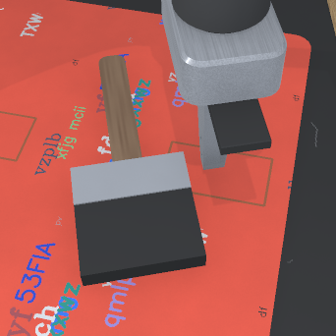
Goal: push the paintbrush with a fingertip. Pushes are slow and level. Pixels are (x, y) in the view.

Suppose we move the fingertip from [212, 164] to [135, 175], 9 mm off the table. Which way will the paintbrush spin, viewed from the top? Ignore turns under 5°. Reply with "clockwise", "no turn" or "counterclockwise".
no turn
